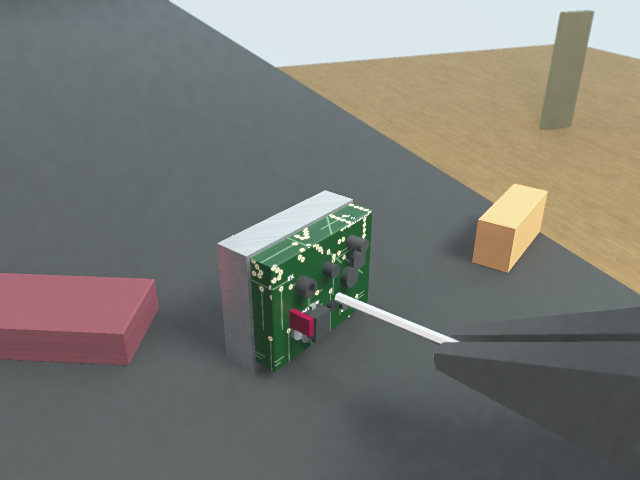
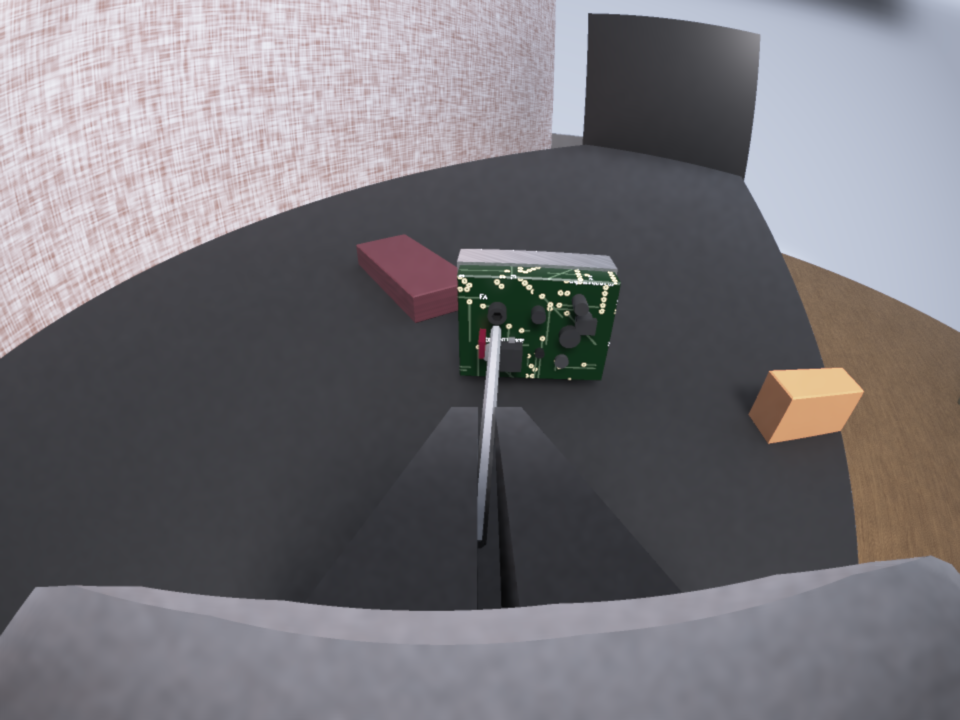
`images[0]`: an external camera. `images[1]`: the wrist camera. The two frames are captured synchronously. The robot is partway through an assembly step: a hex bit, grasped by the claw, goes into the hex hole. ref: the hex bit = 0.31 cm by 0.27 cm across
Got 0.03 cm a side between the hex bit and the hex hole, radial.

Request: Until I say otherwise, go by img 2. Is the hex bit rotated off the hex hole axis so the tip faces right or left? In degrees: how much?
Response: right, 1°
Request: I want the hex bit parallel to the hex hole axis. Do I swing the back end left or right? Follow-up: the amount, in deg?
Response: right, 1°
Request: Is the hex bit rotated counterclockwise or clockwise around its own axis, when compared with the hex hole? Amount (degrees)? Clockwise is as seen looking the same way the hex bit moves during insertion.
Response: Hard to tell from this view: somewhere between 16° clockwise and 13° counterclockwise. I'd look again from closer, or from another side.
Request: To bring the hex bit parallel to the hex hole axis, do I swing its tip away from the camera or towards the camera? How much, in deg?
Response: towards, 2°
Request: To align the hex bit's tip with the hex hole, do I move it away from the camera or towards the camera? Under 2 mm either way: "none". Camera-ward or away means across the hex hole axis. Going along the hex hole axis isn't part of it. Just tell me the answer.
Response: none
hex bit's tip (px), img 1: (337, 297)
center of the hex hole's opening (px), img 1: (311, 289)
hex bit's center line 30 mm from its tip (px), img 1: (416, 329)
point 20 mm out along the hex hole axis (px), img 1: (360, 310)
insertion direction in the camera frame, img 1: [-0.78, -0.30, 0.55]
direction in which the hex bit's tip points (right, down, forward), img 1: [-0.77, -0.27, 0.59]
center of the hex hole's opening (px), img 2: (497, 316)
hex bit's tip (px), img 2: (496, 329)
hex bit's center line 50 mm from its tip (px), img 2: (486, 442)
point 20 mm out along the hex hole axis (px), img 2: (495, 349)
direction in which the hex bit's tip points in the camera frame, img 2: [0.08, -0.54, 0.84]
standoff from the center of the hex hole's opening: 10.9 mm
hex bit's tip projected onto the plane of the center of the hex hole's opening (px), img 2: (496, 313)
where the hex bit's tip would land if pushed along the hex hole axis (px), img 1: (311, 285)
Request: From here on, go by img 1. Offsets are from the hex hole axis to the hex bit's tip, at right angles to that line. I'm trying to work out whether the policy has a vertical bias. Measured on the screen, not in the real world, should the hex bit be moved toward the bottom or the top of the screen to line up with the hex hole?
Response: Bottom
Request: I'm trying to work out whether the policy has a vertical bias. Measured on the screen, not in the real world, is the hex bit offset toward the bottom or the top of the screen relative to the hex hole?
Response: Top
